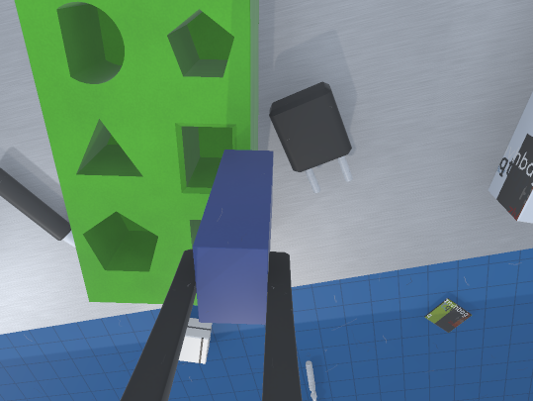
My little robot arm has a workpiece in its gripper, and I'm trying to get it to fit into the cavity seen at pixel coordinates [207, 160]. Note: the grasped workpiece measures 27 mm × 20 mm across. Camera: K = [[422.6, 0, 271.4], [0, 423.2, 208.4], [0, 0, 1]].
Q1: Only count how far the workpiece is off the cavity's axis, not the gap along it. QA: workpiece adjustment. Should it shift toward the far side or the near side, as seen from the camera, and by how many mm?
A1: Near side, 3 mm
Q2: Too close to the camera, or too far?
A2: Too far.
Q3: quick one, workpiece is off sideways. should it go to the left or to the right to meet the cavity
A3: to the left
